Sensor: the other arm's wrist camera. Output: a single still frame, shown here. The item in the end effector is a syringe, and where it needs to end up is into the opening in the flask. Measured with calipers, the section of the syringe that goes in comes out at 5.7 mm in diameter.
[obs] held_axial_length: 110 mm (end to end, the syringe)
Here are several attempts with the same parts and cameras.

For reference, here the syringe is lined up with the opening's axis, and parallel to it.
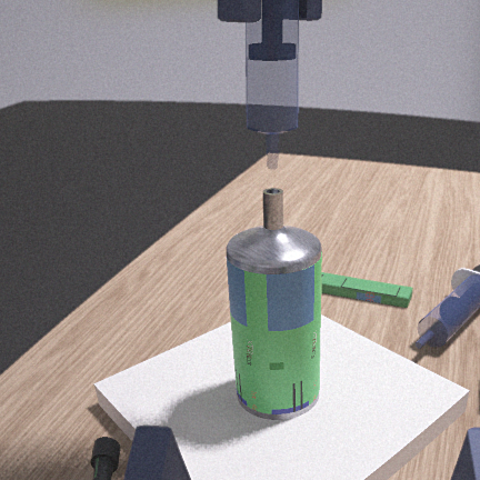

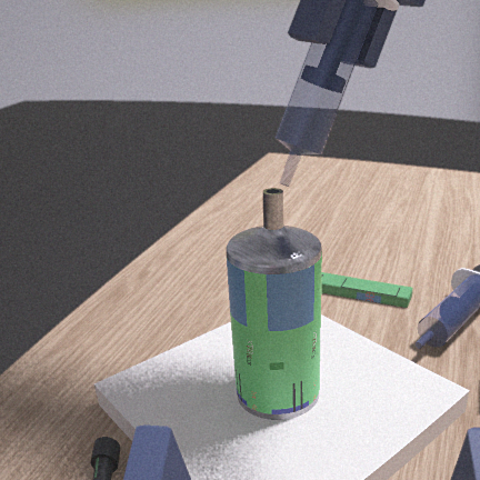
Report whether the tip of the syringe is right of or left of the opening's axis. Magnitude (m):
right, 0.0051 m
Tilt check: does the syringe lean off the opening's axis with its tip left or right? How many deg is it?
left, 20 deg
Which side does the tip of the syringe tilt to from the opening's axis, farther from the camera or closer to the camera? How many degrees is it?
closer, 13 deg
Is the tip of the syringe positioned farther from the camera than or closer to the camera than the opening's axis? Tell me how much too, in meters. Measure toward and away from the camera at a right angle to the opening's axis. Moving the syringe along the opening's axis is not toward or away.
farther, 0.0056 m
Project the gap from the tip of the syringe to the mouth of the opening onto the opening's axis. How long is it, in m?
0.0011 m

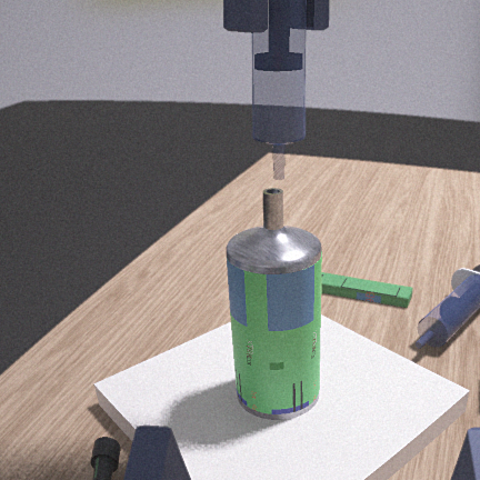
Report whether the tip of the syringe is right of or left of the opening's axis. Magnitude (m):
right, 0.0028 m
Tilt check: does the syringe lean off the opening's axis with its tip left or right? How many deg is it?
0 deg
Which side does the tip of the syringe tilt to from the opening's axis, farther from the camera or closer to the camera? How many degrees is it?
0 deg
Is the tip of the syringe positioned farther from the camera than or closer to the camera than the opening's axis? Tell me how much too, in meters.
closer, 0.0034 m
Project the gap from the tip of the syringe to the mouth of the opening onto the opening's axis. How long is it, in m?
0.0071 m

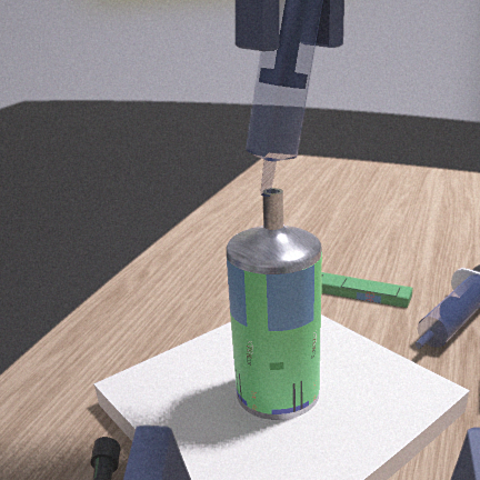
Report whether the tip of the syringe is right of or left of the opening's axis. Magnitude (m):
left, 0.0034 m
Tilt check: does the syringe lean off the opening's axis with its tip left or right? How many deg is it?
left, 9 deg
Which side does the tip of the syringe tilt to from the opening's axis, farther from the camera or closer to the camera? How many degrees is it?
closer, 5 deg
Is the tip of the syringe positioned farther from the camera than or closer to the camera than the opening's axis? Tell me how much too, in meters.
closer, 0.0065 m
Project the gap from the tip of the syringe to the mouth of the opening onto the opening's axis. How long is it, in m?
0.0006 m

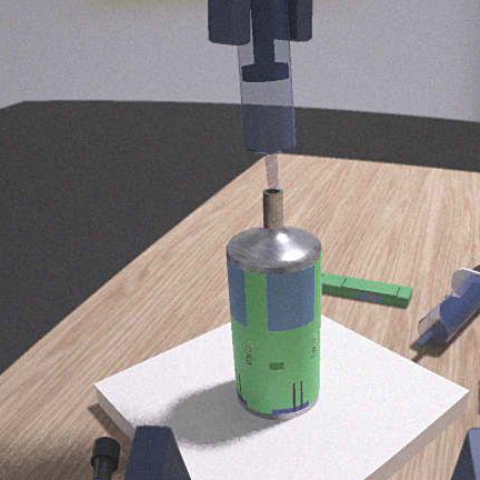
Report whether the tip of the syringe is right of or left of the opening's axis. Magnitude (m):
right, 0.0002 m
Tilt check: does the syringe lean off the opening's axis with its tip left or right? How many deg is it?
right, 3 deg
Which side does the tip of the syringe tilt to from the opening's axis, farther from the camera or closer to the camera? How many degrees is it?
closer, 1 deg
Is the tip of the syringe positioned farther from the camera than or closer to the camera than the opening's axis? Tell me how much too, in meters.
closer, 0.0001 m
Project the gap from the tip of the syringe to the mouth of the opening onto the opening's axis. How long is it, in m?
0.0021 m

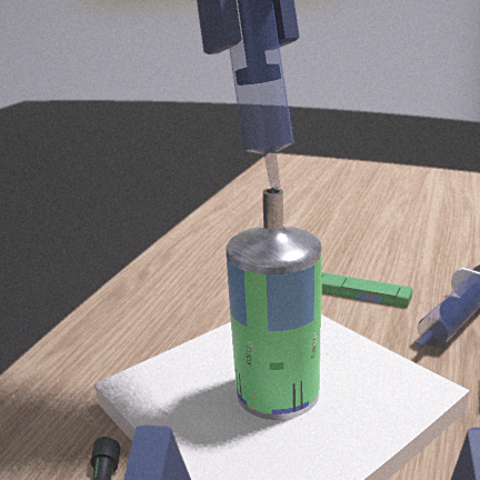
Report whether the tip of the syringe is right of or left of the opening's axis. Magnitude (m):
right, 0.0012 m
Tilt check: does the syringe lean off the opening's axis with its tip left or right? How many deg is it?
right, 8 deg
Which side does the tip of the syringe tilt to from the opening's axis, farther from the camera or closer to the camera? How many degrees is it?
closer, 14 deg
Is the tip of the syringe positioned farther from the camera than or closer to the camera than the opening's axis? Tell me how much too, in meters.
farther, 0.0008 m
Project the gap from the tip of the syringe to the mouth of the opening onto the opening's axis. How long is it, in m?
0.0013 m

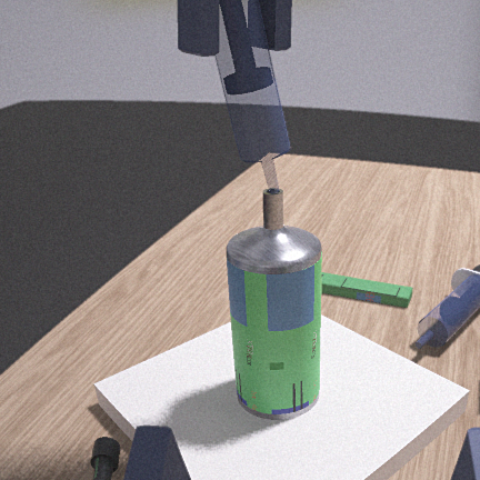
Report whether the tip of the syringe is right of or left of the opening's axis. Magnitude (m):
right, 0.0007 m
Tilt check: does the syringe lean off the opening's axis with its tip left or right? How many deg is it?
right, 12 deg
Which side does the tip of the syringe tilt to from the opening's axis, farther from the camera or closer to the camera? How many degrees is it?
farther, 4 deg
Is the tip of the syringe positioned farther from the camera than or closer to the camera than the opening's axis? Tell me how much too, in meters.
closer, 0.0019 m
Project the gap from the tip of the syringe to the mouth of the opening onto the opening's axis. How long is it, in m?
0.0006 m

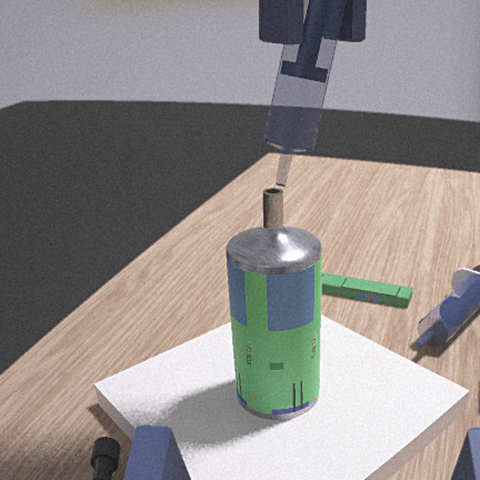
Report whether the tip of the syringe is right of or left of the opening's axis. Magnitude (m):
right, 0.0034 m
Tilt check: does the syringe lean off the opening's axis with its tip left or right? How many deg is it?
left, 12 deg
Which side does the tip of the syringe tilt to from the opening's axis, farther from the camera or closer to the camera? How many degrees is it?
closer, 6 deg
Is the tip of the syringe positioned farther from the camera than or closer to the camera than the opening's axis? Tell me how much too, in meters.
closer, 0.0005 m
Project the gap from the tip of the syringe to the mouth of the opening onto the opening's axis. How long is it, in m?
0.0031 m
